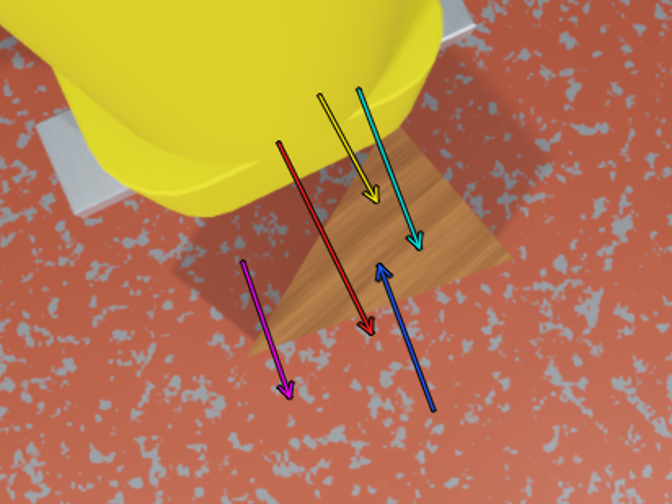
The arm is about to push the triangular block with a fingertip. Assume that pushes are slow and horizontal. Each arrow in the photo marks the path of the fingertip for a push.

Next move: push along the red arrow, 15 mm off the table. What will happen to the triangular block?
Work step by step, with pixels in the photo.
The push goes from (278, 142) to (371, 333).
In the photo, it goes mostly down.
The center of mass is at (378, 246).
The push's line passes left of the center of mass.
Pushing down, left of the center of mass, turns it counterclockwise.
Answer: It slides, and turns counterclockwise by about 40° (seen from above).
